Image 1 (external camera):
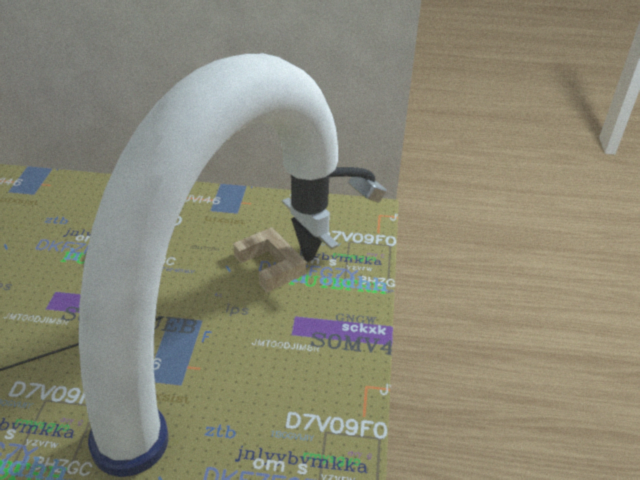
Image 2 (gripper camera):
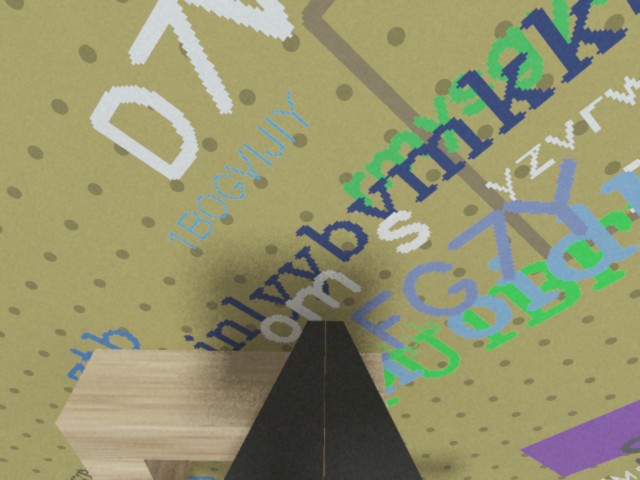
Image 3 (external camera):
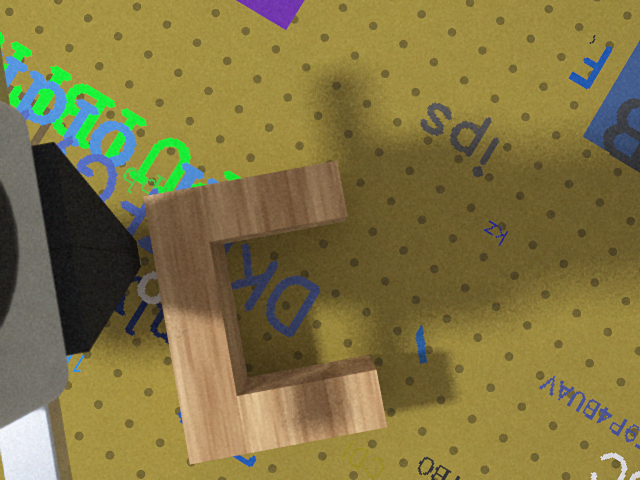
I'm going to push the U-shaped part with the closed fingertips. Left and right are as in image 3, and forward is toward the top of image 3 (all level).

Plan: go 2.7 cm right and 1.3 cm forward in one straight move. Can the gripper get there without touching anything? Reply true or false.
false
